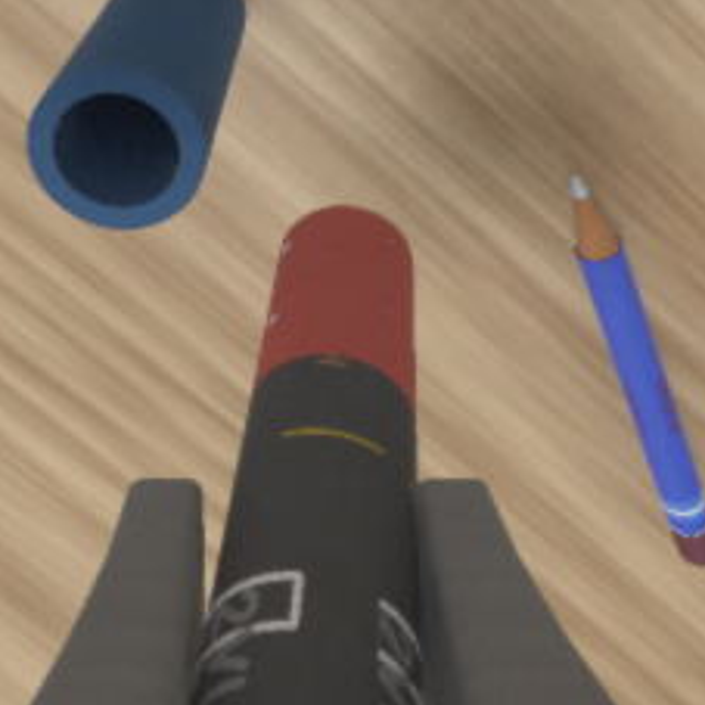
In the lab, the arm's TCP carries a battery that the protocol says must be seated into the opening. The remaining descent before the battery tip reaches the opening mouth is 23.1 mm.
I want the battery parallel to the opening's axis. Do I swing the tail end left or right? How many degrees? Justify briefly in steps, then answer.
Leading end at (346, 261)
50 mm back along its center line: (313, 617)
If it were straight, that would be at (344, 616)
The difference has a component of 28.4 px left
At about 11.57 px/mm, that's 28.4 / 11.57 = 2.5 mm
Its tail end leans asin(2.5 / 50) = 3° that way, so its leading end points right
=> 3 deg right
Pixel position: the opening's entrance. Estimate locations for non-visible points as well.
(115, 151)
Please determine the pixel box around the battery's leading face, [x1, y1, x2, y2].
[280, 203, 413, 316]
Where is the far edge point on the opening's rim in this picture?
(105, 205)
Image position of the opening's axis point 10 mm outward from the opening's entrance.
(100, 184)
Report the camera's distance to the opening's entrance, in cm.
15.7 cm
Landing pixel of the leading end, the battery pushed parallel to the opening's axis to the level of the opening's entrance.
(346, 173)
